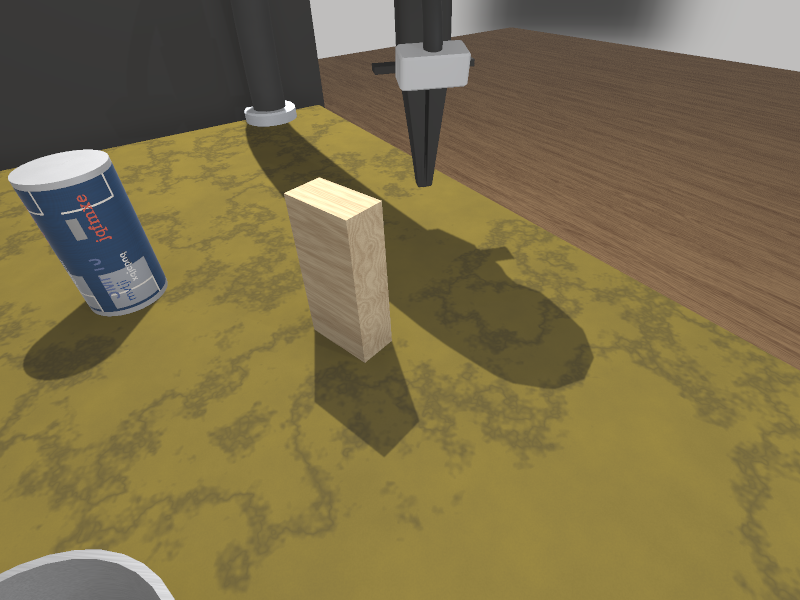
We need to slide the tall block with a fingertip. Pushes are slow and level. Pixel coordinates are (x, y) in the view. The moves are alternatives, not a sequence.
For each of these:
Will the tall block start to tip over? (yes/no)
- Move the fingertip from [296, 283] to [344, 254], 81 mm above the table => yes
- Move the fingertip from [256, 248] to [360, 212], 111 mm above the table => yes
